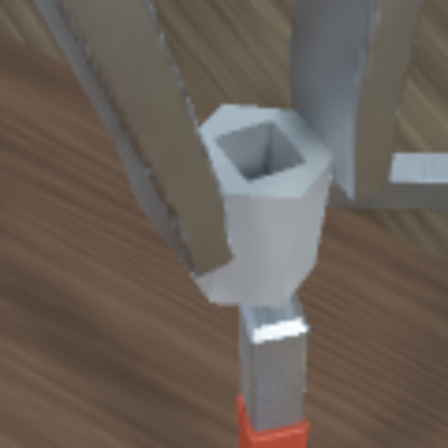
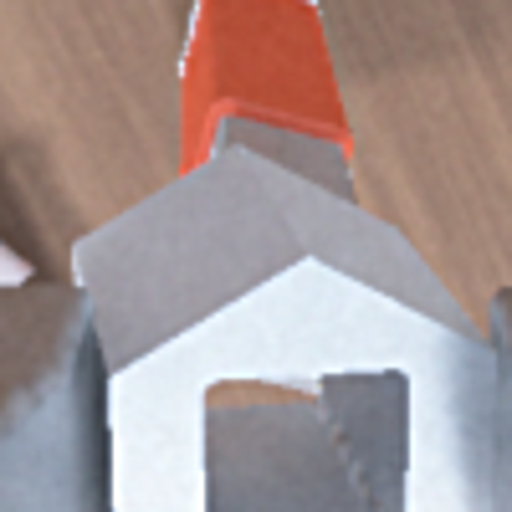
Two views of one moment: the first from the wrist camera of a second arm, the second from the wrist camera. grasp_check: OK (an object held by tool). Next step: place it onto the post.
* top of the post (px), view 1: [272, 308]
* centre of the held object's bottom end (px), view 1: [246, 262]
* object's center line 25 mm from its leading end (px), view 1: [257, 165]
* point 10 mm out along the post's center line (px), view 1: [273, 277]
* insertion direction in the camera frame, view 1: [-0.02, 0.47, 0.88]
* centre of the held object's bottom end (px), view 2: [236, 325]
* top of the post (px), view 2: [282, 319]
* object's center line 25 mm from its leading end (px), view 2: [296, 450]
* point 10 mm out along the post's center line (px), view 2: [287, 364]
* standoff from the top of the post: 12.7 mm
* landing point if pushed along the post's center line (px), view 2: [233, 271]
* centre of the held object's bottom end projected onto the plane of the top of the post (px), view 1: [246, 301]
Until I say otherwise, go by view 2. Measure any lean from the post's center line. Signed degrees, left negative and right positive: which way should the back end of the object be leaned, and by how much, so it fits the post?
-8°
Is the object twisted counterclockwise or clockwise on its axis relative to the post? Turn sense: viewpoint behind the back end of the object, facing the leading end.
counterclockwise
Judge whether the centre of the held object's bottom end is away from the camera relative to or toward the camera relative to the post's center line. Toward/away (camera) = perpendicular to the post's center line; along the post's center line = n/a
toward
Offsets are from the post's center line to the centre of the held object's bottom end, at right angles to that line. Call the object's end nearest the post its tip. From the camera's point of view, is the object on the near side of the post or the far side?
The near side.
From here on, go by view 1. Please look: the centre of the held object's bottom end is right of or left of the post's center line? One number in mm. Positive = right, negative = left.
-5.6
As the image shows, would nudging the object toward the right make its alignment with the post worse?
No
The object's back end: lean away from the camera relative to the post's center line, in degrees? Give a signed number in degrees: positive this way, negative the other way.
5
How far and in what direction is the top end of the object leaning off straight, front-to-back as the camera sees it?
5° away from the camera
